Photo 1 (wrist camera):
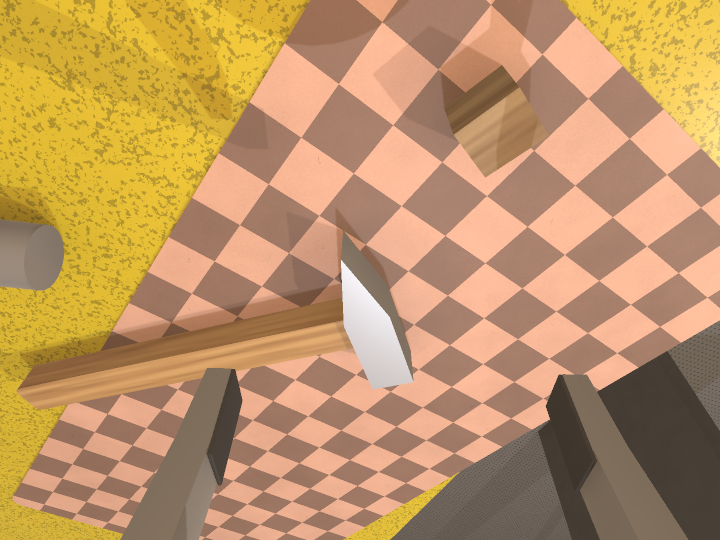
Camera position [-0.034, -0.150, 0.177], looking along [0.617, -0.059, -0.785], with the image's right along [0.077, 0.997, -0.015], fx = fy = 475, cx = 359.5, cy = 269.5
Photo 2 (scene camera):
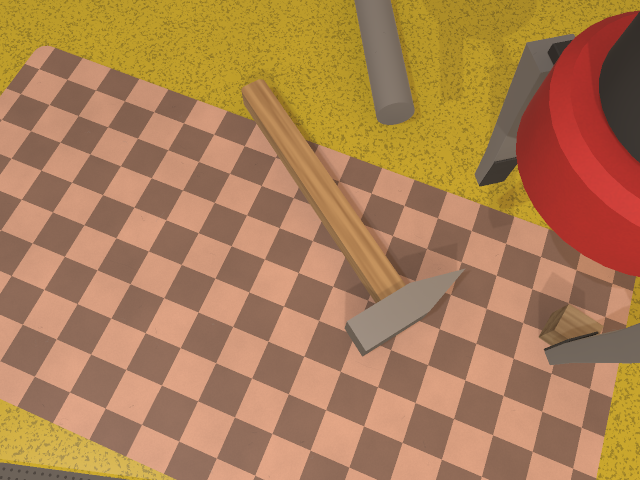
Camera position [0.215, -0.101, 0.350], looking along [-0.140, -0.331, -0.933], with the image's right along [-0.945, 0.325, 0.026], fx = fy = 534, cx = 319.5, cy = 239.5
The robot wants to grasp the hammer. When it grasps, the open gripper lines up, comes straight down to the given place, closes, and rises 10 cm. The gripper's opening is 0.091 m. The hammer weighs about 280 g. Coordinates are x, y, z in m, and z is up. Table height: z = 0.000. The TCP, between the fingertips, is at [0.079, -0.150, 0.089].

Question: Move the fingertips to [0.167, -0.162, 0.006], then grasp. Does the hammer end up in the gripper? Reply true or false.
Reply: true
